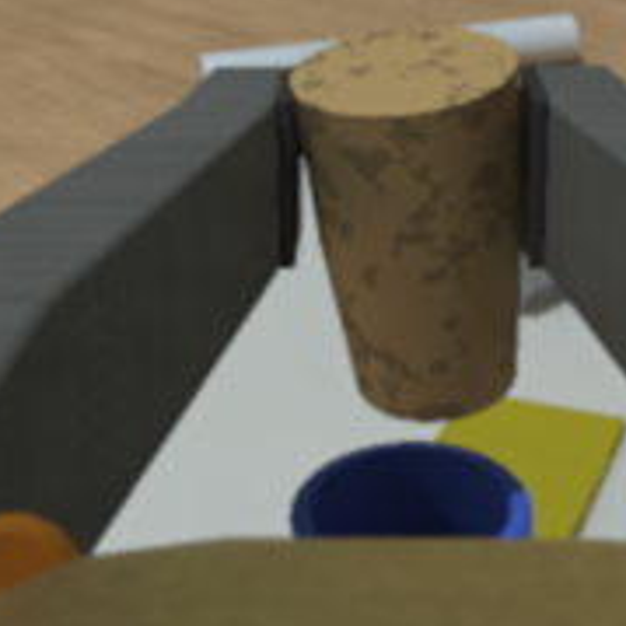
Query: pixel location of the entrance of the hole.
(410,505)
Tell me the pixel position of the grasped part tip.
(436,373)
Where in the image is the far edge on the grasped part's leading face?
(433,328)
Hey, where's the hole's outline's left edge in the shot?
(309,507)
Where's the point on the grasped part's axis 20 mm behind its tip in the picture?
(419,222)
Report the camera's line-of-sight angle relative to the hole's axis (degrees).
56
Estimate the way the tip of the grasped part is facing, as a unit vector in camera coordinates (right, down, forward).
[0.12, 0.90, 0.41]
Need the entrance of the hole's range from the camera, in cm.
16.7 cm
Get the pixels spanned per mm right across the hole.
8.7
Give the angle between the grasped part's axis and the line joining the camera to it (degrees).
55
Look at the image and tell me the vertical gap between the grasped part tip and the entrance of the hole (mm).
14
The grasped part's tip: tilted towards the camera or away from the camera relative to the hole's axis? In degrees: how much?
5 deg away
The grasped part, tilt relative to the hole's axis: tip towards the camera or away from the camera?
away
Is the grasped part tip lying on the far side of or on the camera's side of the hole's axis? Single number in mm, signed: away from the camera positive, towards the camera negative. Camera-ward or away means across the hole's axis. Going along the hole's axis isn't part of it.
6
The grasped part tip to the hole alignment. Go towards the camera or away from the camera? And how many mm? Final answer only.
6 mm towards
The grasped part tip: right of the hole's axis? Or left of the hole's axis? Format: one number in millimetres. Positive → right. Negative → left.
4
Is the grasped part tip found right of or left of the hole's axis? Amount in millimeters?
4 mm right
